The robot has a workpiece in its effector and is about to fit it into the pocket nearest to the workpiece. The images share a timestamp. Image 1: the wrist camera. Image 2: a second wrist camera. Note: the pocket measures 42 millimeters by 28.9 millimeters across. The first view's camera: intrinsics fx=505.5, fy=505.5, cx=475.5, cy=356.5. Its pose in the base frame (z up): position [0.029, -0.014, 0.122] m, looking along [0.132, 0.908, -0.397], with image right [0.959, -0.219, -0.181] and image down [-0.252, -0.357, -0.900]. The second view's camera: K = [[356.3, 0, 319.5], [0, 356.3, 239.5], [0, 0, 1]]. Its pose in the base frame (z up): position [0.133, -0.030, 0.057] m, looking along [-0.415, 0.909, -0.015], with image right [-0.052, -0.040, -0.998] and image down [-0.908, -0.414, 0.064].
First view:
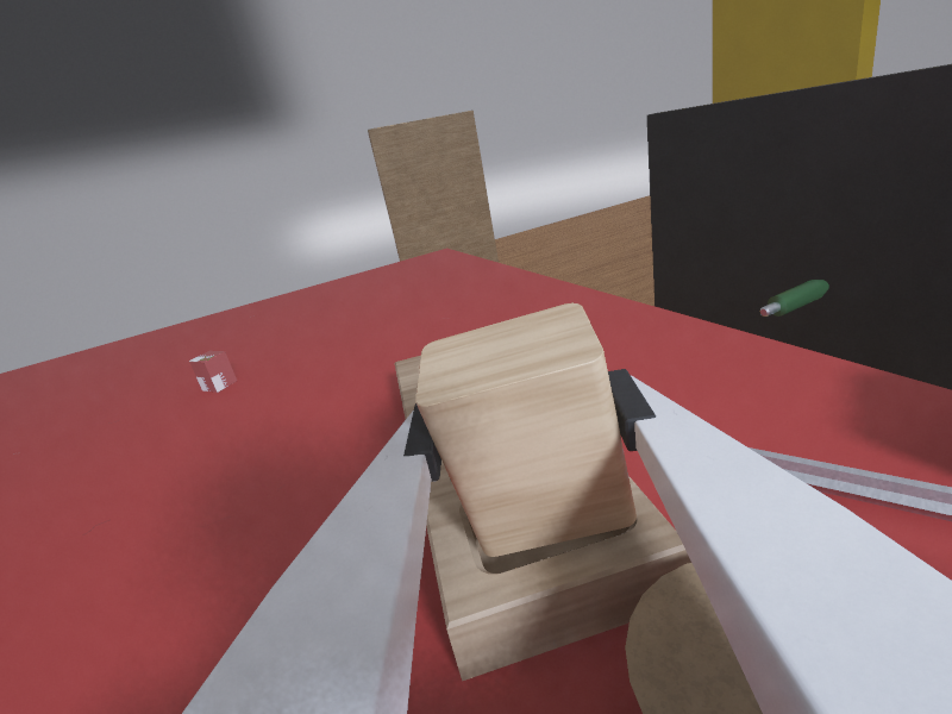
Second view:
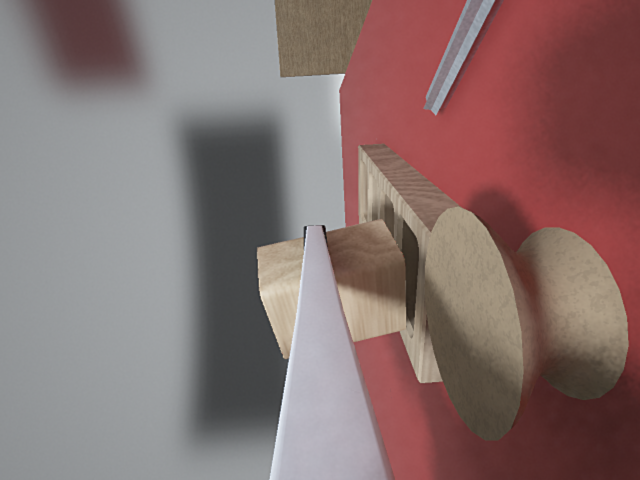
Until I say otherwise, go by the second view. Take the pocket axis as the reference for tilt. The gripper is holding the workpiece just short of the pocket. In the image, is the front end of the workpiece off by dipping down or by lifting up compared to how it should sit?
up
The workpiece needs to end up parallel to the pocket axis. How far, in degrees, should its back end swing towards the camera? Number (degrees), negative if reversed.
-0.5
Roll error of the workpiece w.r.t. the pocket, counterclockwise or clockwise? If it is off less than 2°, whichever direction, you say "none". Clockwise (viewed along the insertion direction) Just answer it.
Clockwise
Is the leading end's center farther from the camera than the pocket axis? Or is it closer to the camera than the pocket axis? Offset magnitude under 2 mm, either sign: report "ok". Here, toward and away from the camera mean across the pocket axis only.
Closer
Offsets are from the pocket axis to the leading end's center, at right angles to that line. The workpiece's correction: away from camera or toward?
Away from the camera.
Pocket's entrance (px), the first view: [543, 512]
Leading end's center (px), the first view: [551, 501]
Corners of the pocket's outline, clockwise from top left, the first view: [463, 502], [589, 464], [635, 523], [485, 572]
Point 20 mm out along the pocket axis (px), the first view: [533, 455]
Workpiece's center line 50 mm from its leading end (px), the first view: [504, 354]
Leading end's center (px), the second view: [393, 274]
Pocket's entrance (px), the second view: [405, 275]
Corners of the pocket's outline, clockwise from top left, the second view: [398, 216], [418, 244], [411, 337], [395, 297]
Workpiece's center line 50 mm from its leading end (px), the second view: [274, 303]
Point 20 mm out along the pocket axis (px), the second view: [357, 278]
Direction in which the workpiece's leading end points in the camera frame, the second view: [0.97, -0.23, 0.04]
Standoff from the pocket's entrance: 5.5 mm
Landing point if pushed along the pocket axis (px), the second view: [407, 273]
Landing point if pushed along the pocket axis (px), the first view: [553, 516]
